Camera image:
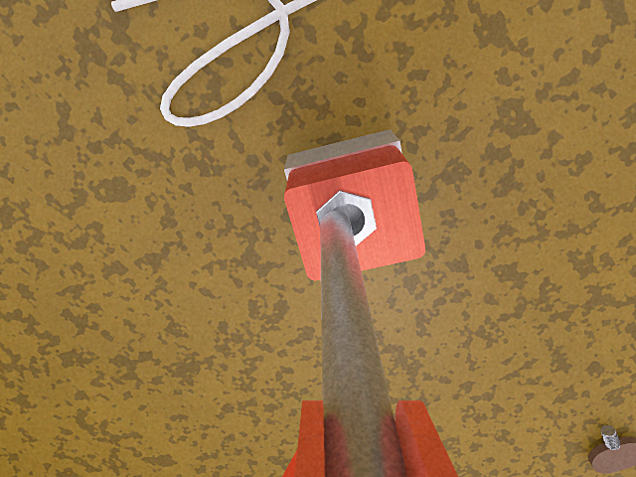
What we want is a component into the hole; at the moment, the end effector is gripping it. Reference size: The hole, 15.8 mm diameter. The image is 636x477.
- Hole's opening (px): [346, 221]
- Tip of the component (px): [335, 225]
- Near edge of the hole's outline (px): [344, 203]
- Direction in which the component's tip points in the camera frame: [0.00, -0.35, 0.94]
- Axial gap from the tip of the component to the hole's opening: 2 mm
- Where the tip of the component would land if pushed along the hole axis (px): [335, 223]
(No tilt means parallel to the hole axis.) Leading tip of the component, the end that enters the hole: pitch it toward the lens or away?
Toward the lens
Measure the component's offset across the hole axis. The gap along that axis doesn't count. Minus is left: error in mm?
-5 mm
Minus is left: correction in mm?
5 mm
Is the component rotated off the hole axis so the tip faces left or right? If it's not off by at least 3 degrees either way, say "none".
none
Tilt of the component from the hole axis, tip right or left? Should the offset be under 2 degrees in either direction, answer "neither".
neither
